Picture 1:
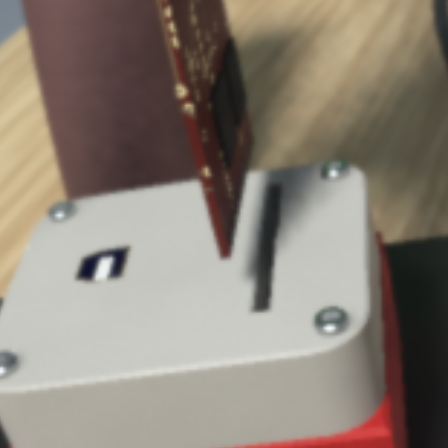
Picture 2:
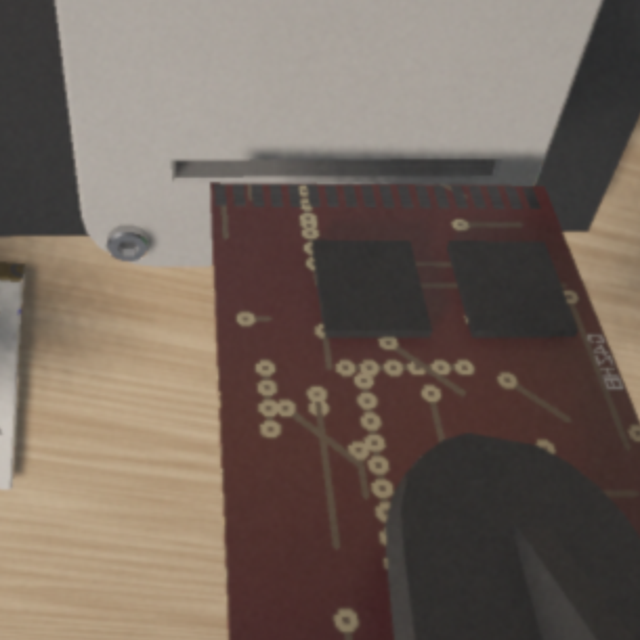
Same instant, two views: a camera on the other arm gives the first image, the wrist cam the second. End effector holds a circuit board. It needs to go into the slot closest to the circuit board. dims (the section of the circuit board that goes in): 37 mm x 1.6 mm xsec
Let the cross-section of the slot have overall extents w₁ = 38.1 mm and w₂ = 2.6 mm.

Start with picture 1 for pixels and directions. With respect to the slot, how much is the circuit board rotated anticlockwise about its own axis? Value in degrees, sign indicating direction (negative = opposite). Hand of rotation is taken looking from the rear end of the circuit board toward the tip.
-1
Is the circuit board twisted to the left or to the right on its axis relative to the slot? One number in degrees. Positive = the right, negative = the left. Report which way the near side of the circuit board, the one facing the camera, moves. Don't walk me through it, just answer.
-1
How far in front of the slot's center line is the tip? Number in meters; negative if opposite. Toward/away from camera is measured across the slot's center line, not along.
-0.004
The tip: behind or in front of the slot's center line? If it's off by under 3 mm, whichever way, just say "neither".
Behind
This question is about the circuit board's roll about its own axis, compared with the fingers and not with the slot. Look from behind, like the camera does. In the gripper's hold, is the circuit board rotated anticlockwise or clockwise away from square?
It's rotated anticlockwise by 17 degrees.
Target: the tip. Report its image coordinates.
(238, 196)
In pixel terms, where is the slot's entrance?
(268, 241)
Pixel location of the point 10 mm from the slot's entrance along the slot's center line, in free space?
(256, 189)
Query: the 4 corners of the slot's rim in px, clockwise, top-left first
(267, 184), (282, 182), (269, 309), (252, 311)
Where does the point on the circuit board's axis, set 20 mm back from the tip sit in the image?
(213, 87)
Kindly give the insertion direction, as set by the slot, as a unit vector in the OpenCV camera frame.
[0.08, 0.80, 0.60]
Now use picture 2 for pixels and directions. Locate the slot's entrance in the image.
(336, 170)
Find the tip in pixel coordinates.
(377, 188)
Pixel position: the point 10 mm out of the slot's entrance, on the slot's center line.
(347, 229)
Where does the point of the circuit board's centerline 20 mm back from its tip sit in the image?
(408, 327)
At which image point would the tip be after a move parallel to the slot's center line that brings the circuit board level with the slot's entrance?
(368, 146)
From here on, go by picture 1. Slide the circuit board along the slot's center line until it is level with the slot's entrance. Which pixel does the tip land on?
(248, 233)
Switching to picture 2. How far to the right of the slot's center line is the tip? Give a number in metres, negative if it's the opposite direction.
0.004
